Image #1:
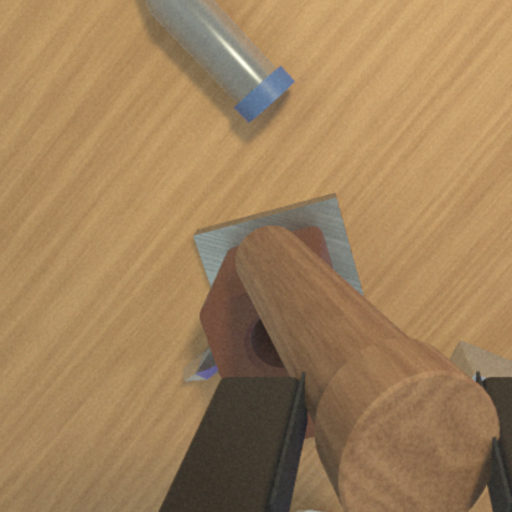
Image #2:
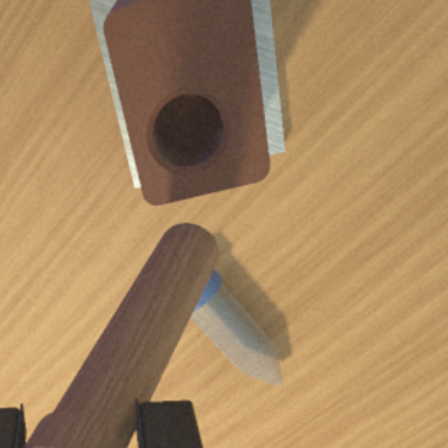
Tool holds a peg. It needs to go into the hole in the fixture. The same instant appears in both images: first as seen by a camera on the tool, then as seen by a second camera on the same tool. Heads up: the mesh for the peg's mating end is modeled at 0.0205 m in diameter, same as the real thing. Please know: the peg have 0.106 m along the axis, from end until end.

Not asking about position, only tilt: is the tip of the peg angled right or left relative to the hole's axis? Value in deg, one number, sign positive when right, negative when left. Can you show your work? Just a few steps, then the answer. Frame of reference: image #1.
Tip at [269, 258]
50 mm back along its center line: [313, 314]
If it were straight, that would be at [249, 345]
The difference has a component of 57.7 px right
At about 4.59 px/mm, that's 57.7 / 4.59 = 12.6 mm
Its back end leans asin(12.6 / 50) = 15° that way, so its tip points left
Answer: -15

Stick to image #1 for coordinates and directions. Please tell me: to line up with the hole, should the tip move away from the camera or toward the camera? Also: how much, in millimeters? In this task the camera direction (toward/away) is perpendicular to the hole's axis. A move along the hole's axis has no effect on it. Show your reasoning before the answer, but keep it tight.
Image #1: tip at [269, 258], hole at [283, 341]
Image #2: tip at [189, 250], hole at [187, 133]
Let g be the gap along the axis, d the offset away from image #1's camera, and s the offset to the right in image #1
s ≈ -8.7 mm
In image #1 it looks -23.7 mm out along the axis: 0.5 g + 0.87 d + 0.04 s = -23.7
In image #2 it looks 36.5 mm out along the axis: 0.27 g - 0.93 d - 0.25 s = 36.5
Solving: g = 11.6 mm, d = -33.5 mm
Answer: 33.5 mm away

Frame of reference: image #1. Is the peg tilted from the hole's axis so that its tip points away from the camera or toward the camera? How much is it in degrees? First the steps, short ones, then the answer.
Tip at [269, 258]
50 mm back along its center line: [313, 314]
If it were straight, that would be at [249, 345]
The difference has a component of 32.5 px toward the camera
At about 4.19 px/mm, that's 32.5 / 4.19 = 7.8 mm
Its back end leans asin(7.8 / 50) = 9° that way, so its tip points away from the camera
Answer: 9° away

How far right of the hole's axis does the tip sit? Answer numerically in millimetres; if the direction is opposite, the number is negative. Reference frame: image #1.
-8.7
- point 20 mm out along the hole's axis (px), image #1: [279, 376]
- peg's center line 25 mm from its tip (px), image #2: [166, 291]
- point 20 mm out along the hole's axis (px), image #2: [188, 153]
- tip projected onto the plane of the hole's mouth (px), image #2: [188, 236]
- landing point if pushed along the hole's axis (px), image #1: [273, 245]

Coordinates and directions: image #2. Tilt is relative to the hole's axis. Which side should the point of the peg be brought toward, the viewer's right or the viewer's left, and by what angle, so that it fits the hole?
The viewer's left, 16°

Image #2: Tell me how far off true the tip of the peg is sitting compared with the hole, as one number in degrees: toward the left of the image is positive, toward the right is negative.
-16°
